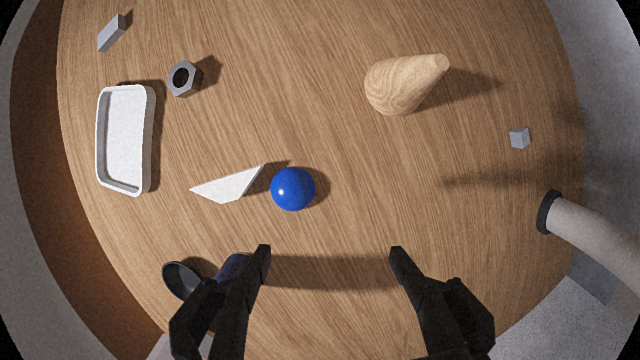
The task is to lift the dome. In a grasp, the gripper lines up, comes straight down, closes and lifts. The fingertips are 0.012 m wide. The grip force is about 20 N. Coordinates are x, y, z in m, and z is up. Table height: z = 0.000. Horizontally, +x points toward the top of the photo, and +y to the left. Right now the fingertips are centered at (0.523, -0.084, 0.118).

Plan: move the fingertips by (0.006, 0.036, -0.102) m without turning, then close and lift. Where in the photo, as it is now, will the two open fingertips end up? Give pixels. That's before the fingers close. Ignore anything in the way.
(257, 195) and (326, 197)

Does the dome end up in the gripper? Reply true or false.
false

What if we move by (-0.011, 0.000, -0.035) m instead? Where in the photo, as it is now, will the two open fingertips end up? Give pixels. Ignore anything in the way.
(281, 240) and (374, 242)

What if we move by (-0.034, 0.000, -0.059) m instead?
(287, 250) and (366, 251)
